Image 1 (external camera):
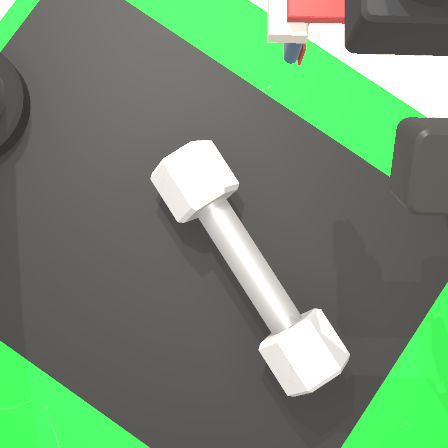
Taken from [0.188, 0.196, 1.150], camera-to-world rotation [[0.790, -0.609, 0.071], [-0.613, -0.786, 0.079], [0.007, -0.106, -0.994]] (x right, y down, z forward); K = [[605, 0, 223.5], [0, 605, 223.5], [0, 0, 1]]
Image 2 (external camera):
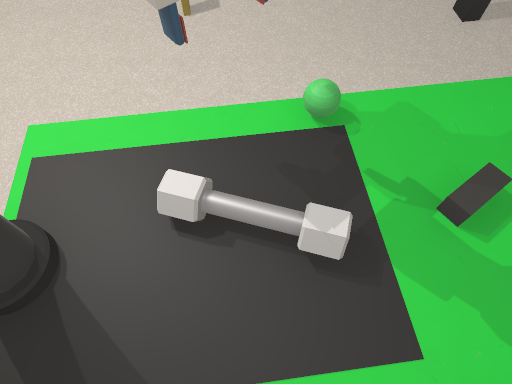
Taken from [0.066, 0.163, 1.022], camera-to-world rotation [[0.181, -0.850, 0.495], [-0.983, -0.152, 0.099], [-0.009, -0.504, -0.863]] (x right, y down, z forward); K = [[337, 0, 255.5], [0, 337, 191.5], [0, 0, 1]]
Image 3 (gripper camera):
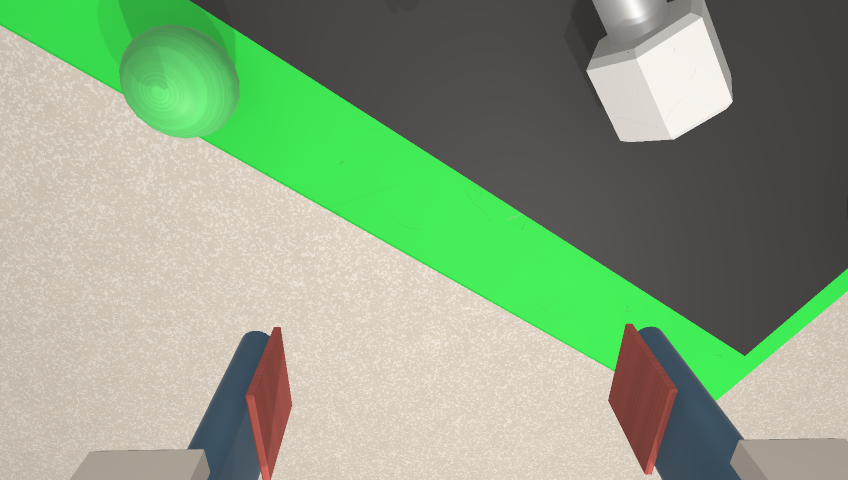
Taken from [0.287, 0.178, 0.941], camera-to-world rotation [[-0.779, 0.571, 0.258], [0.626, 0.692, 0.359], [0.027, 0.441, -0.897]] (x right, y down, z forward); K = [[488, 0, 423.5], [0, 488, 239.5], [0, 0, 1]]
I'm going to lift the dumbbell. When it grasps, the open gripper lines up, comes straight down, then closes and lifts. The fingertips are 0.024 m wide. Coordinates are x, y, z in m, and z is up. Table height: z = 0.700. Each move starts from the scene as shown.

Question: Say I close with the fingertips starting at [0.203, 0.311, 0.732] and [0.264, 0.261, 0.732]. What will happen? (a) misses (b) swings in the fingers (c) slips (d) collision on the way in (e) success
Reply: c

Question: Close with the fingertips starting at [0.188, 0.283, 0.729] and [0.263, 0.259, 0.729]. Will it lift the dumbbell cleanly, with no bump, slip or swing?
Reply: No

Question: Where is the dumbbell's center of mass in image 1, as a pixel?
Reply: [248, 265]
